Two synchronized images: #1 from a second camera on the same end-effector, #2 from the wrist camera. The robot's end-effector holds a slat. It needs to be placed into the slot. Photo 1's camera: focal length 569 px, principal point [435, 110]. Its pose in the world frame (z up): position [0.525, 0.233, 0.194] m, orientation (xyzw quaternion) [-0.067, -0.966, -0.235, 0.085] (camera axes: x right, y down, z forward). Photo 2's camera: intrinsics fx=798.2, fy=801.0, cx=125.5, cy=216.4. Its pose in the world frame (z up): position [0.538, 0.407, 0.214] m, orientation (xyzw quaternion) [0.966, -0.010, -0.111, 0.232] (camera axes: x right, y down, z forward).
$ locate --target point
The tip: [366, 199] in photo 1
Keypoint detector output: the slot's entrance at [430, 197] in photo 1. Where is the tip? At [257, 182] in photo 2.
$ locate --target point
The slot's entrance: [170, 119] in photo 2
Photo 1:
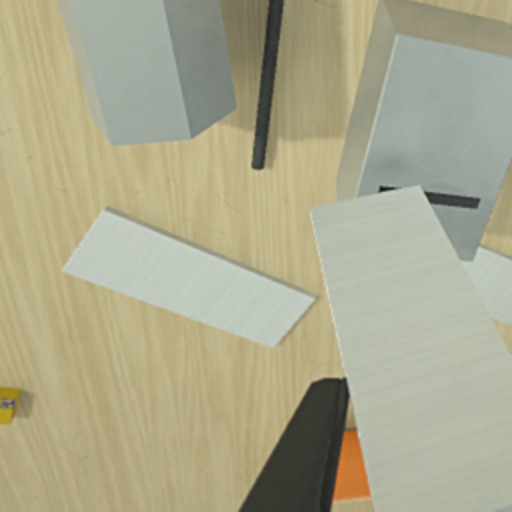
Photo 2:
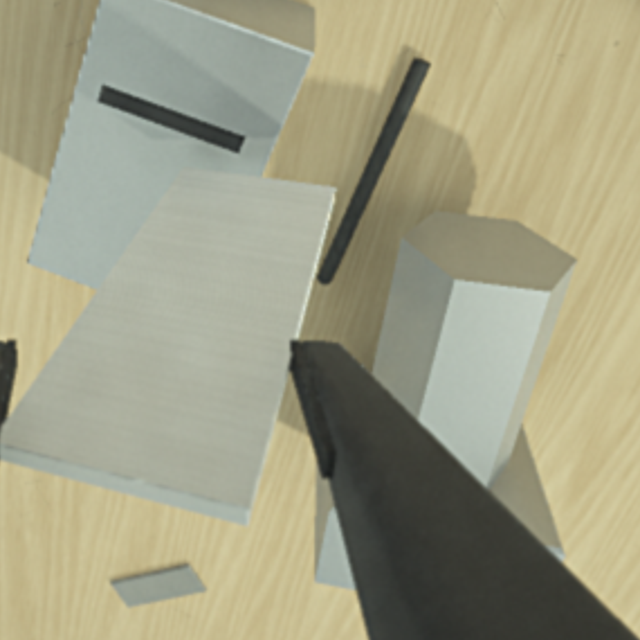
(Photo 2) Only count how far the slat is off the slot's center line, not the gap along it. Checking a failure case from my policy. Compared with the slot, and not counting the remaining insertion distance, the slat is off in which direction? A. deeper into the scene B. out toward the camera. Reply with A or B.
A
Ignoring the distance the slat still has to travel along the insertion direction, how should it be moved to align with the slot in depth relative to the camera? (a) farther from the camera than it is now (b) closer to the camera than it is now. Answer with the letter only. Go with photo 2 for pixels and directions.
b
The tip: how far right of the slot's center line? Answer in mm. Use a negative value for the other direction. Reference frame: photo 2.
22.7
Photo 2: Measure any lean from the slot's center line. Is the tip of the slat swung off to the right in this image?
Yes.
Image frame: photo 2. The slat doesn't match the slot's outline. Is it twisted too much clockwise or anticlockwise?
anticlockwise
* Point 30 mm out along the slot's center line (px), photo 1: [449, 259]
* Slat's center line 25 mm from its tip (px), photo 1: [386, 253]
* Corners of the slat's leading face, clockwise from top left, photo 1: [309, 206], [419, 184], [419, 192], [310, 215]
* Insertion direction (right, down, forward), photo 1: [-0.19, -0.44, 0.87]
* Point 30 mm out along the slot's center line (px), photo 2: [145, 171]
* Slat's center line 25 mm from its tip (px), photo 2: [232, 234]
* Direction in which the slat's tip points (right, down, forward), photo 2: [0.33, -0.43, 0.84]
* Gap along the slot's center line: 9.6 mm
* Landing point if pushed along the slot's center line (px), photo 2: [260, 165]
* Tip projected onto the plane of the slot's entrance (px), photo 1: [363, 181]
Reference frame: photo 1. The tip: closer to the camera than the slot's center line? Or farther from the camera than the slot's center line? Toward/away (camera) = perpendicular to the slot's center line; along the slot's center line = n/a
Closer
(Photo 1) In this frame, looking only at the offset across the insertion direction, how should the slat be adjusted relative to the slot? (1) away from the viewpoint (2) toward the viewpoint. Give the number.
1
